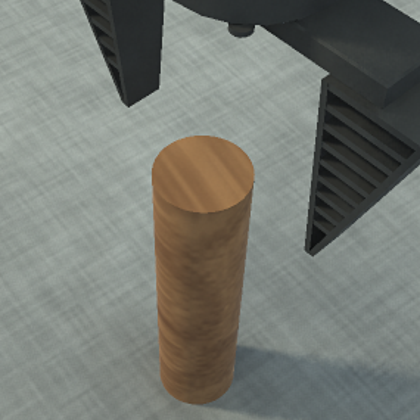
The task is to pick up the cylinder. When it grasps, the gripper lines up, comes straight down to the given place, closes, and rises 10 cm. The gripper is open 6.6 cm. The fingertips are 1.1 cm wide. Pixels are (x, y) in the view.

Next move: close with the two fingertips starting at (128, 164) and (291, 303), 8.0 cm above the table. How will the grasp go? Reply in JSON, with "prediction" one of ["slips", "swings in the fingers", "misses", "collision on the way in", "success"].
{"prediction": "success"}
